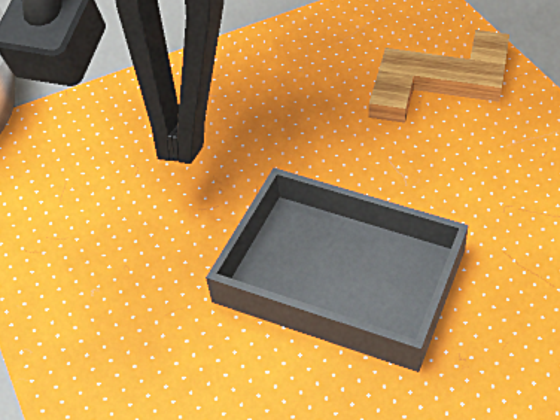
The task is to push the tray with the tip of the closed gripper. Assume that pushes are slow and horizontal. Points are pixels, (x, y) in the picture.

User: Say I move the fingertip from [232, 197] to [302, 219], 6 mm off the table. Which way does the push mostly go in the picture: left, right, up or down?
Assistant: right

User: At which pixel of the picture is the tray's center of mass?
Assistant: [341, 267]

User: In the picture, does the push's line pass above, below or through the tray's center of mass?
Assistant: Above it

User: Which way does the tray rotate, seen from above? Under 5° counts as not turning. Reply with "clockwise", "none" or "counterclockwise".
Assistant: clockwise
